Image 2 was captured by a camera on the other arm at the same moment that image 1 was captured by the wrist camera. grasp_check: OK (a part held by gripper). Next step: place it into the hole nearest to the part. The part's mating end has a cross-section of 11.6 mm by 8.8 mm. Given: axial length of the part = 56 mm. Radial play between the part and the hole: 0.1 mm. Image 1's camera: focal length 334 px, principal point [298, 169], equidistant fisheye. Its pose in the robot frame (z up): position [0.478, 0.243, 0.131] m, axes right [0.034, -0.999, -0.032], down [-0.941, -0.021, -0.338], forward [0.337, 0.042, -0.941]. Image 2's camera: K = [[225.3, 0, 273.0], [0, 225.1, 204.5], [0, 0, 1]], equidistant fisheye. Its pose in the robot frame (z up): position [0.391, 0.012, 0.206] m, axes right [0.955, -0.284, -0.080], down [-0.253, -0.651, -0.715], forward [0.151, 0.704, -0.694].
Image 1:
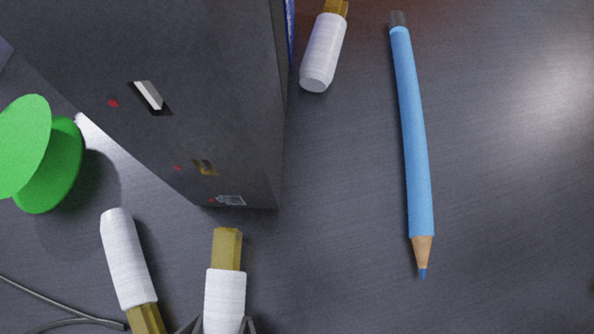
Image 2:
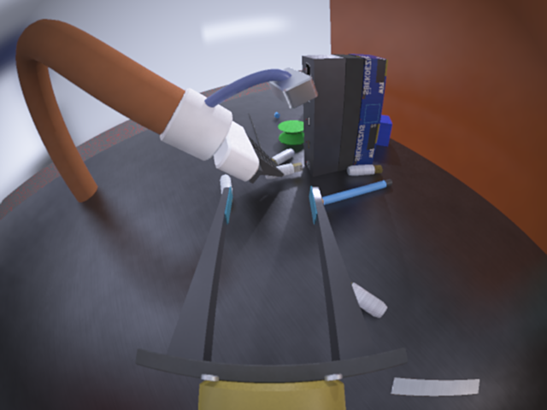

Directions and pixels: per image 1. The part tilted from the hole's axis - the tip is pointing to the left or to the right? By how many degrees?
1° right
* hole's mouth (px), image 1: [233, 200]
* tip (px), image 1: [230, 229]
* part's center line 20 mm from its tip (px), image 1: [226, 284]
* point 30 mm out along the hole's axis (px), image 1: [227, 281]
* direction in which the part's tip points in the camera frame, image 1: [0.04, -0.94, 0.34]
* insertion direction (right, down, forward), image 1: [0.03, -0.94, 0.34]
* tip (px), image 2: [301, 166]
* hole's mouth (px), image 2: [308, 165]
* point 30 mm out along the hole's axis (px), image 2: [290, 169]
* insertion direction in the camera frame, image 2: [0.96, -0.25, 0.15]
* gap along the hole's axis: 11.2 mm
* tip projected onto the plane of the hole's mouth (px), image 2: [308, 165]
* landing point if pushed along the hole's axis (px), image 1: [232, 200]
